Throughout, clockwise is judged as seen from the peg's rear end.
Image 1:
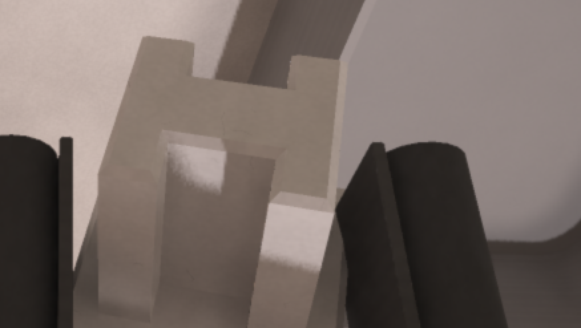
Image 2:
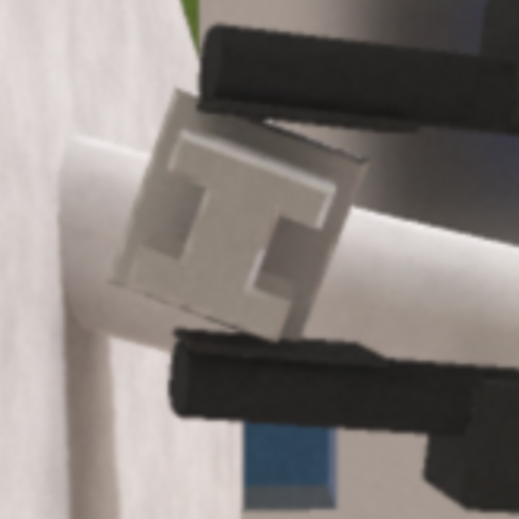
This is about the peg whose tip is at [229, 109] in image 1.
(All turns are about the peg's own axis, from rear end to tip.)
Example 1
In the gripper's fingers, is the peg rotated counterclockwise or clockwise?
Counterclockwise

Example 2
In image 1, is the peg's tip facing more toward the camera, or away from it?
Toward

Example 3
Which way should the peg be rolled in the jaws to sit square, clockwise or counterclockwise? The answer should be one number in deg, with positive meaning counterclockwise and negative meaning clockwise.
-15
